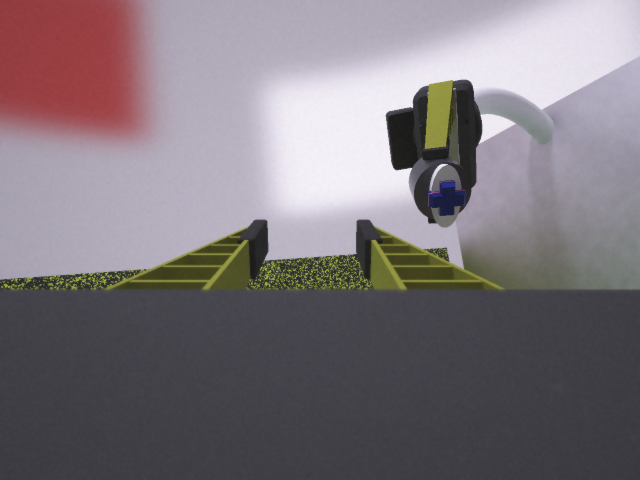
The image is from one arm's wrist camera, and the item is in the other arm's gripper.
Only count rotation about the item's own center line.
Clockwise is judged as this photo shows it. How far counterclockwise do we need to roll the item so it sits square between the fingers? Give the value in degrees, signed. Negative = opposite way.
5

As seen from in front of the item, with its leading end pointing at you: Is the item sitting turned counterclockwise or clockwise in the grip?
clockwise
